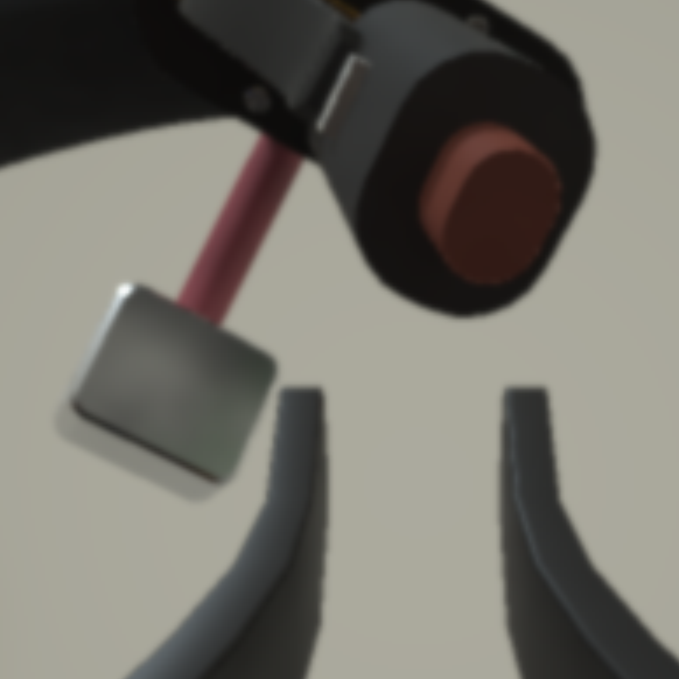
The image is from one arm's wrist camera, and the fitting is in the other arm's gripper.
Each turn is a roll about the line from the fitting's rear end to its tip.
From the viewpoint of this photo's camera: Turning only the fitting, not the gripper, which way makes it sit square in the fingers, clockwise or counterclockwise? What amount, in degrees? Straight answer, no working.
Clockwise, 4°

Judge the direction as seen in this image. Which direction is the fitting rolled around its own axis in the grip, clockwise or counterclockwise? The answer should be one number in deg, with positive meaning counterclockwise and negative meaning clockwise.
4

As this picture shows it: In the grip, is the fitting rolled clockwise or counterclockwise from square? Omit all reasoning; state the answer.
Counterclockwise

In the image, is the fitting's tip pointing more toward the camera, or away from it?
Toward
